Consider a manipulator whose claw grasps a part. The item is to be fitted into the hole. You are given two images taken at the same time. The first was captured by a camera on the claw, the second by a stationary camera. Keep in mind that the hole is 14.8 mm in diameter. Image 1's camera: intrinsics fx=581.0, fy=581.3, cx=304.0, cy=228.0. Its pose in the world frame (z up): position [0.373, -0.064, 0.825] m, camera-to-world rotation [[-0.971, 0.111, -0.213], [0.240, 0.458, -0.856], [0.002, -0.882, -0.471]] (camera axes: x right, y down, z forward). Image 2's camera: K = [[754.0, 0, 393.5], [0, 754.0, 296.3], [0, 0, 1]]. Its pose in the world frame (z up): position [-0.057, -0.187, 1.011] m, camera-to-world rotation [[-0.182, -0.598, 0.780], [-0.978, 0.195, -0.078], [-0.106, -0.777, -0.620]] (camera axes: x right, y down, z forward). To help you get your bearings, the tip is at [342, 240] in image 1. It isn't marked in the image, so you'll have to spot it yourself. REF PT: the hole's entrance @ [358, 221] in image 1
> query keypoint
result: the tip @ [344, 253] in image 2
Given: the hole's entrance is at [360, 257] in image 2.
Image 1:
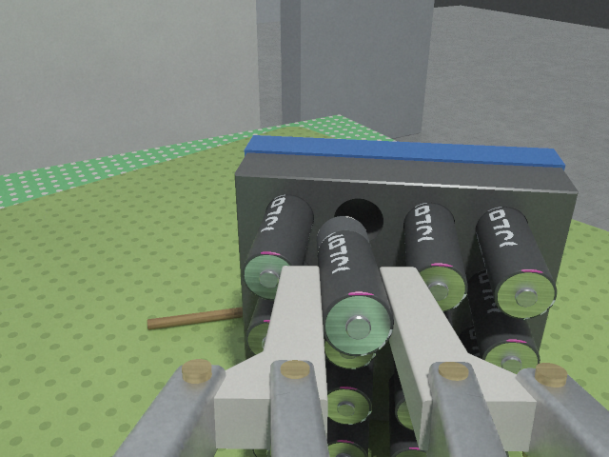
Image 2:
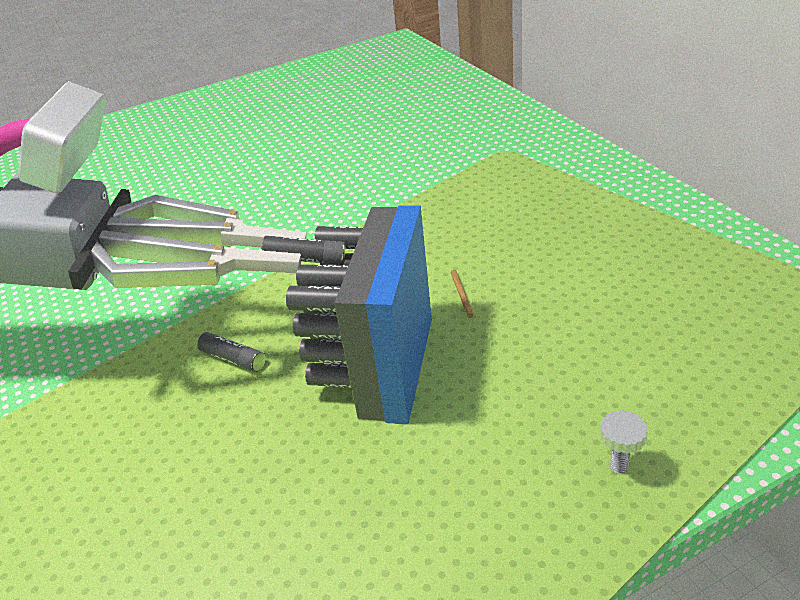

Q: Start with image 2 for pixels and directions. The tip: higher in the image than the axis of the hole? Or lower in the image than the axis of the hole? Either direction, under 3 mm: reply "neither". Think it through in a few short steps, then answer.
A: Tip at [344, 253], hole at [360, 257]
Gap along the axis ≈ 11.5 mm
Pushed straight in, it lands at [362, 253]
Its miss has a component of 3.4 px toward the top of the picture
Scale that way ≈ 1.63 px/mm
Offset = 3.4 / 1.63 = 2.1 mm
So: neither

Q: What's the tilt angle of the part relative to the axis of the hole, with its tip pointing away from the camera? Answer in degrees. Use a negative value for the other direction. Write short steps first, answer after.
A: Tip at [344, 253]
50 mm back along its center line: [263, 246]
If it were straight, that would be at [268, 251]
The difference has a component of 6.0 px nearer to the camera
At about 0.6 px/mm, that's 6.0 / 0.6 = 10.0 mm
Its tail end leans asin(10.0 / 50) = 12° that way, so its tip points further from the camera
So: 12

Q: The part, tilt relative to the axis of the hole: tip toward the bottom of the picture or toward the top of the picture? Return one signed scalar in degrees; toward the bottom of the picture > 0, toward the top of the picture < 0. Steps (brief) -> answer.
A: Tip at [344, 253]
50 mm back along its center line: [263, 246]
If it were straight, that would be at [268, 251]
The difference has a component of 4.7 px toward the top of the picture
At about 1.6 px/mm, that's 4.7 / 1.6 = 2.9 mm
Its tail end leans asin(2.9 / 50) = 3° that way, so its tip points toward the bottom of the picture
So: 3

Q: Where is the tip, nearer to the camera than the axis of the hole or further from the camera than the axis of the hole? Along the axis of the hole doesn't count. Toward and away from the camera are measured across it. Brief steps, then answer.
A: Image 2: tip at [344, 253], hole at [360, 257]
Image 1: tip at [342, 240], hole at [358, 221]
Let g be the gap along the axis, d the offset away from image 2's camera, and s the offset downward in image 2
s ≈ -2.1 mm
In image 2 it looks 10.3 mm out along the axis: 0.97 g - 0.25 d = 10.3
In image 1 it looks -4.0 mm across the axis (right is positive): -0.78 d + 0.62 s = -4.0
Solving: g = 11.5 mm, d = 3.5 mm
So: further
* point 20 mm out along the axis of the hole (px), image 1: [355, 255]
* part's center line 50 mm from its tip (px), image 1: [358, 325]
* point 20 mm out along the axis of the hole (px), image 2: [329, 256]
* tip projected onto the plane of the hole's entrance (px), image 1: [344, 221]
